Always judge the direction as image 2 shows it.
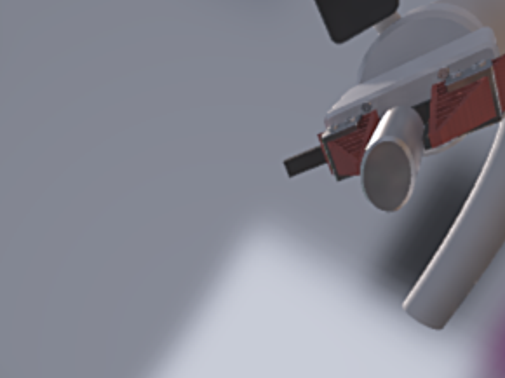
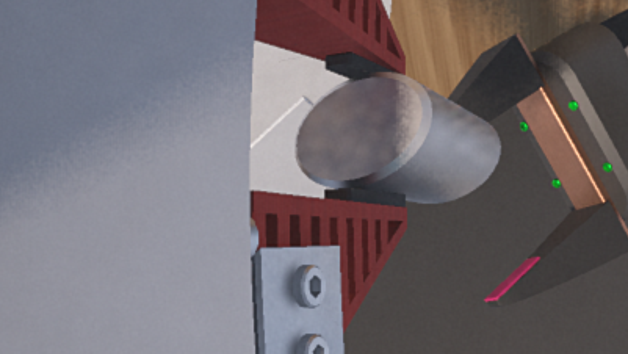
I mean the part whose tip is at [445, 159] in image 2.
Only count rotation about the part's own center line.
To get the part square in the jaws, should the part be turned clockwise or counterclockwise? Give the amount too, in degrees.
Clockwise, 16 degrees

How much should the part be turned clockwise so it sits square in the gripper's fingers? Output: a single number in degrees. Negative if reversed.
16
